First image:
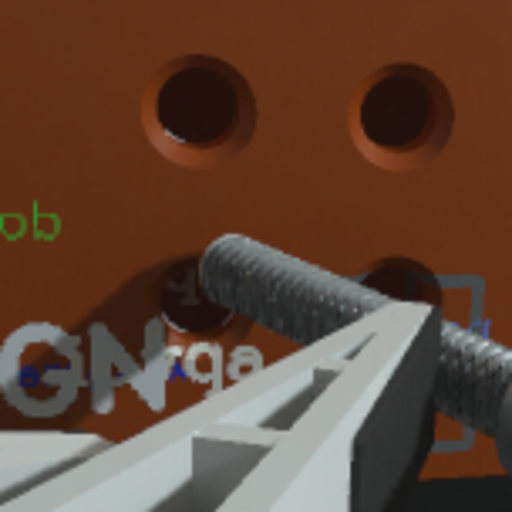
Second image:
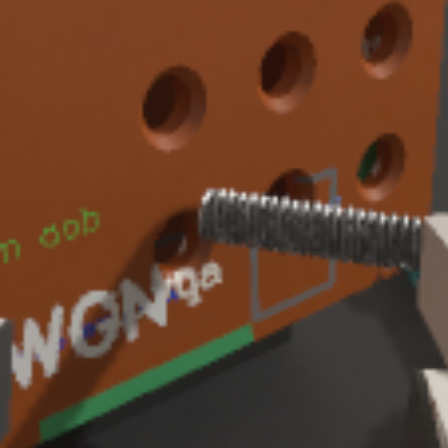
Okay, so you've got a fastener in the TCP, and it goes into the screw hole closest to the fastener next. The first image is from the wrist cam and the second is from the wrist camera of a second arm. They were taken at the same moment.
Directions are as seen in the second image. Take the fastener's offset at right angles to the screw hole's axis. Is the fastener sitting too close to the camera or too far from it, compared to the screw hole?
Too close

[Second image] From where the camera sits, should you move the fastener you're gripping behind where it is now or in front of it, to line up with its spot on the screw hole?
Behind

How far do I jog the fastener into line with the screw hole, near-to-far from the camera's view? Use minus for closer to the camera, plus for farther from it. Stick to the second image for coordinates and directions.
+1.7 mm

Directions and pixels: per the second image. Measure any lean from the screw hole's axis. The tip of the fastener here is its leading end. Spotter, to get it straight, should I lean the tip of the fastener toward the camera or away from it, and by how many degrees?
Away from the camera, 23°

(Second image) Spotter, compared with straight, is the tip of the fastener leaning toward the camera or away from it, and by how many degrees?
Toward the camera, 23°

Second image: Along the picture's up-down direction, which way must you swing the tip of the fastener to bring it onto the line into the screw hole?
Upward

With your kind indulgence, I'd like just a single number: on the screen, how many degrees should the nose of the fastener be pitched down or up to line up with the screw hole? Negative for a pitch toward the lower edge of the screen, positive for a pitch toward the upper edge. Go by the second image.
+16°

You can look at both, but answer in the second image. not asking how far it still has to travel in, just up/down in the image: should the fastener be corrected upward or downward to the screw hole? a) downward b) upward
a

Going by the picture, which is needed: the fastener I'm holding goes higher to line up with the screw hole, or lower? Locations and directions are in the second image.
lower

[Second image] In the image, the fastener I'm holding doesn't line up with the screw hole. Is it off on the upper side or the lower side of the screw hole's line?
upper
